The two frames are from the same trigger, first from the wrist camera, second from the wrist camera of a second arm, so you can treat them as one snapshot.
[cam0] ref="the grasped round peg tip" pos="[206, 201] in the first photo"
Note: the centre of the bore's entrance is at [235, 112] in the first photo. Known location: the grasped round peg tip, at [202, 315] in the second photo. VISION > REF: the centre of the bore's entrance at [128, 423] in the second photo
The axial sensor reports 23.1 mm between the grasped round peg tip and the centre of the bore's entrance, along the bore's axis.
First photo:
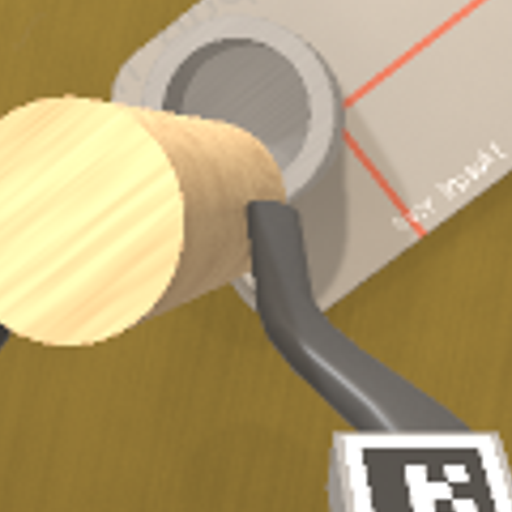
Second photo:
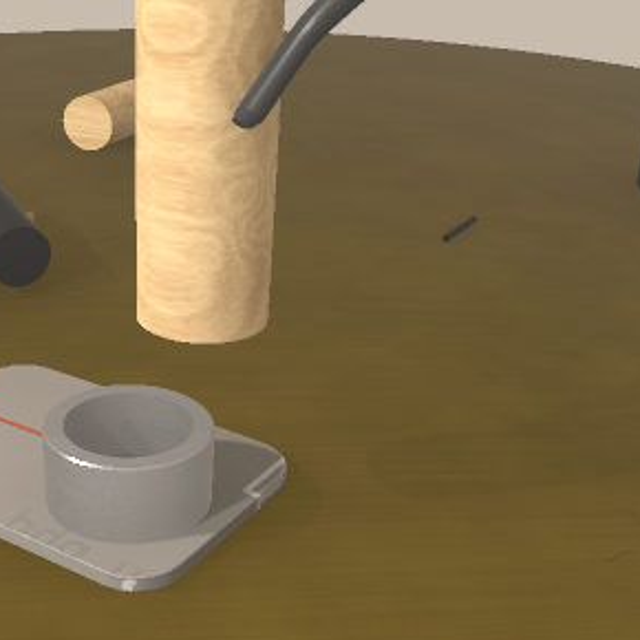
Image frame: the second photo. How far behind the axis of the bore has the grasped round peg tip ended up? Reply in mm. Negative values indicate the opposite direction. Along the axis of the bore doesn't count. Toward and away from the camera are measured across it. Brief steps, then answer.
Tip at [202, 315], bore at [128, 423]
Gap along the axis ≈ 23.1 mm
Pushed straight in, it lands at [198, 414]
Its miss has a component of 9.9 px away from the viewer
Scale that way ≈ 2.33 px/mm
Offset = 9.9 / 2.33 = 4.2 mm
Final answer: 4.2

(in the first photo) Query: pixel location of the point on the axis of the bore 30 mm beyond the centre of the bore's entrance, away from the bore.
[200, 106]

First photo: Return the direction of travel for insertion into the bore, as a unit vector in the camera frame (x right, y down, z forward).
[0.26, 0.12, 0.96]

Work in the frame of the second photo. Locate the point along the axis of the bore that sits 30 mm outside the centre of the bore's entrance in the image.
[128, 291]

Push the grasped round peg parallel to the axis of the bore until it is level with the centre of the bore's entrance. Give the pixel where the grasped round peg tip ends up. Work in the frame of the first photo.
[233, 197]

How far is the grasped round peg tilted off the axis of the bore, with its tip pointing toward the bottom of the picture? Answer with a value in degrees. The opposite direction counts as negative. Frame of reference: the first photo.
0

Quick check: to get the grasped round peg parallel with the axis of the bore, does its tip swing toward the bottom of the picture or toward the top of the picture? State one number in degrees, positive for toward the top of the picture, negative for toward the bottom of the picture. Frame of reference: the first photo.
0

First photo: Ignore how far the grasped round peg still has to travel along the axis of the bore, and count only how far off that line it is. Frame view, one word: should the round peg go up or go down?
up

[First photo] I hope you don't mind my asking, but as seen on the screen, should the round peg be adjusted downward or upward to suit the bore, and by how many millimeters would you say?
Upward, 15.2 mm
